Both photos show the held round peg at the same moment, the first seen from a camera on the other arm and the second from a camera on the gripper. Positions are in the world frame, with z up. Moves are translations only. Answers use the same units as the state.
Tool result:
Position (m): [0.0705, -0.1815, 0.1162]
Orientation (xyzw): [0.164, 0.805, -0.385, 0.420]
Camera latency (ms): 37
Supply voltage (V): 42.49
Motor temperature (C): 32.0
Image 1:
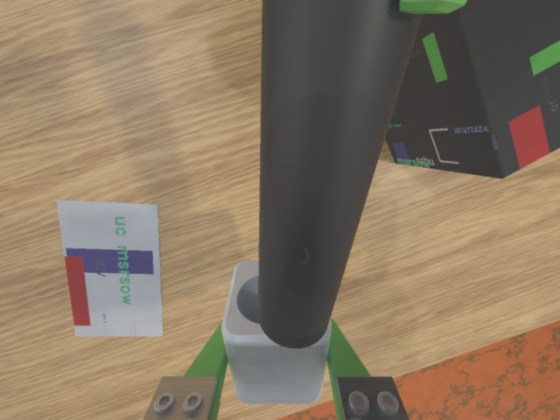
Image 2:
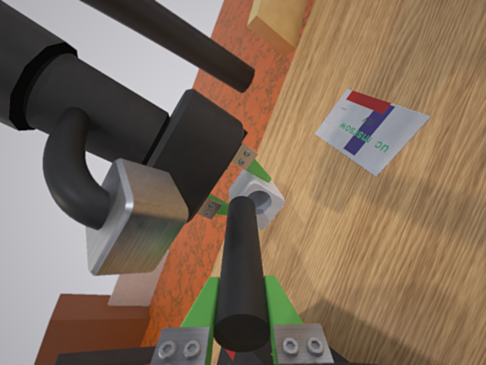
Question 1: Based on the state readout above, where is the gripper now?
[0.0705, -0.1815, 0.1162]
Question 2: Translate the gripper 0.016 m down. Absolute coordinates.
[0.0705, -0.1815, 0.1002]
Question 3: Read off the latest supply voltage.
42.49 V
